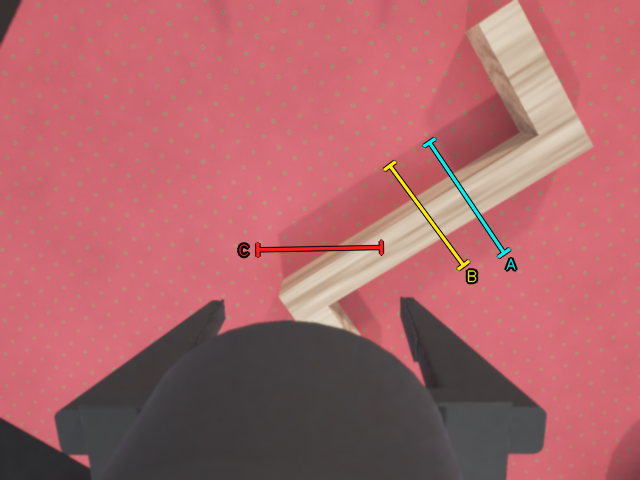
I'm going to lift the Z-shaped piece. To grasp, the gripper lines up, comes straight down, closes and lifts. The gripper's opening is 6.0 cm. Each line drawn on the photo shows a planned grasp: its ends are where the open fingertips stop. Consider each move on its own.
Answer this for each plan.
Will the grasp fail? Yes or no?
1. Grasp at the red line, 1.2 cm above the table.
Yes
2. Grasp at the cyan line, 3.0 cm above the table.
Yes
